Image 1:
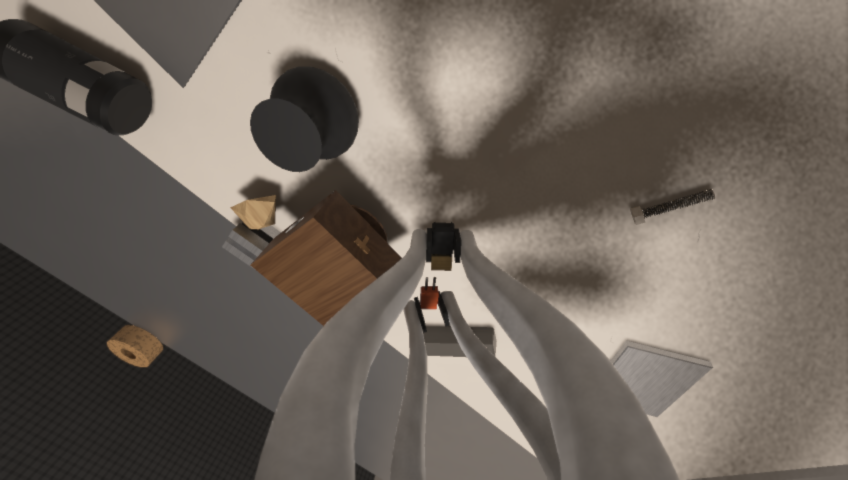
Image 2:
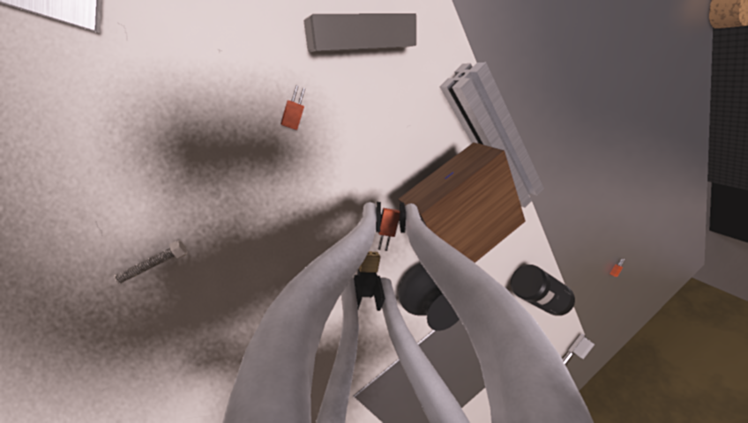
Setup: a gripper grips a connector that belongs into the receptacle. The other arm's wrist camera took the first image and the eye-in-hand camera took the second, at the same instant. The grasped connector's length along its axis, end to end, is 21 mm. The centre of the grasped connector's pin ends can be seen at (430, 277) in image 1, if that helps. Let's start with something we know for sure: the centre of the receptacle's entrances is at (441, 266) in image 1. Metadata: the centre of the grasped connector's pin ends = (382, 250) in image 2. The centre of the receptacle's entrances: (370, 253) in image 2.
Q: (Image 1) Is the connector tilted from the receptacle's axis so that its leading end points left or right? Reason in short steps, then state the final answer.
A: Leading end at (430, 277)
20 mm back along its center line: (428, 305)
If it were straight, that would be at (430, 306)
The difference has a component of 2.1 px left
At about 2.07 px/mm, that's 2.1 / 2.07 = 1.0 mm
Its tail end leans asin(1.0 / 20) = 3° that way, so its leading end points right
Final answer: right
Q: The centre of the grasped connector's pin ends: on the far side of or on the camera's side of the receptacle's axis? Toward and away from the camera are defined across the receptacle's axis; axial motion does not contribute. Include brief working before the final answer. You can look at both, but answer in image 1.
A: Image 1: leading end at (430, 277), receptacle at (441, 266)
Image 2: leading end at (382, 250), receptacle at (370, 253)
Let g be the gap along the axis, d the offset away from image 1's camera, and s the offset to the right in image 1
s ≈ -4.4 mm
In image 1 it looks 5.2 mm out along the axis: 0.71 g - 0.71 d - 0.01 s = 5.2
In image 2 it looks 2.5 mm out along the axis: 0.92 g + 0.37 d - 0.12 s = 2.5
Solving: g = 3.6 mm, d = -3.7 mm
Final answer: camera's side
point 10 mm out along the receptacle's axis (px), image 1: (440, 281)
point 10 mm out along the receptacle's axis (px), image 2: (374, 234)
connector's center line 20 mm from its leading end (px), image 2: (391, 210)
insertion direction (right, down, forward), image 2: [-0.16, 0.95, 0.27]
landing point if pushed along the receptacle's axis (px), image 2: (381, 256)
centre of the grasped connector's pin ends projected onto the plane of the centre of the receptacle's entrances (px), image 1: (431, 272)
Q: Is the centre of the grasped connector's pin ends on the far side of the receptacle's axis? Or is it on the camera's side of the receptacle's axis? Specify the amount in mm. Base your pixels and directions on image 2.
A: camera's side, 2.1 mm
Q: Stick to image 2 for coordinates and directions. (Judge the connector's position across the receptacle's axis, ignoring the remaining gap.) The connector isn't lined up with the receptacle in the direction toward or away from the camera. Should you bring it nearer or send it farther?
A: Farther
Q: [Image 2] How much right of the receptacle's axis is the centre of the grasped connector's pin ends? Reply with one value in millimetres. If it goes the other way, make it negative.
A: 5.4
